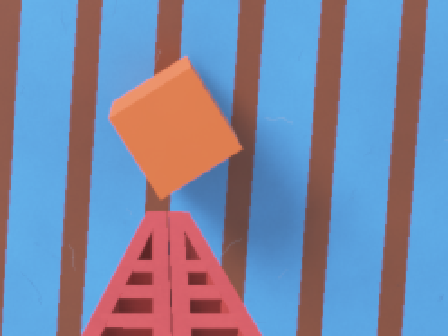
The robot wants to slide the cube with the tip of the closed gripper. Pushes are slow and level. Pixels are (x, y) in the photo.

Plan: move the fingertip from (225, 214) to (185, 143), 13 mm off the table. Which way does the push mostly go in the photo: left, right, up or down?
up

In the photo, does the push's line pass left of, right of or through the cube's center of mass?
Through it

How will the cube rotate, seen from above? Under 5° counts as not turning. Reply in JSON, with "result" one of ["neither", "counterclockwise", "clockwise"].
{"result": "neither"}
